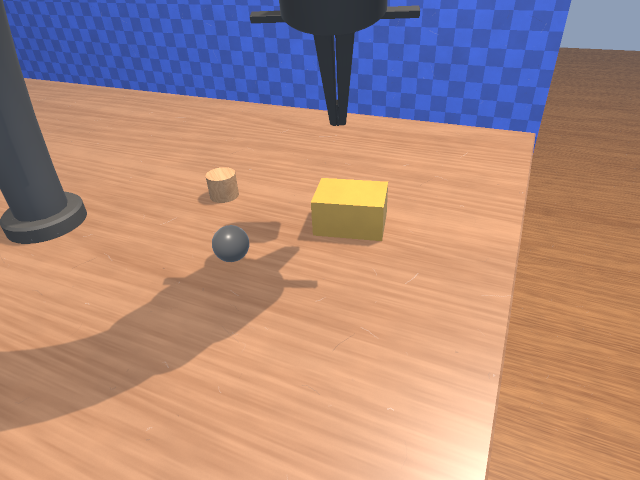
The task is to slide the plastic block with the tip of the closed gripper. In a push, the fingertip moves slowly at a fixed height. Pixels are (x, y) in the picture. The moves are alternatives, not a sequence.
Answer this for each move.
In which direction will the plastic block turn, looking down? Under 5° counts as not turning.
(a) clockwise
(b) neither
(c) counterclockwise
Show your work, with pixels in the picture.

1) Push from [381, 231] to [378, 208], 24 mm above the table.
Center of mass: [350, 208]
Looking along the push, its line passes 30 mm right of the center of mass.
Pushing on the right turns it counterclockwise.
Answer: c

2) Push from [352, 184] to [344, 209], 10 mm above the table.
Center of mass: [350, 208]
Looking along the push, its line passes 10 mm right of the center of mass.
Pushing on the right turns it counterclockwise.
Answer: c

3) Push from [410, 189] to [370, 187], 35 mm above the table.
Center of mass: [350, 208]
Looking along the push, its line passes 26 mm right of the center of mass.
Pushing on the right turns it counterclockwise.
Answer: c
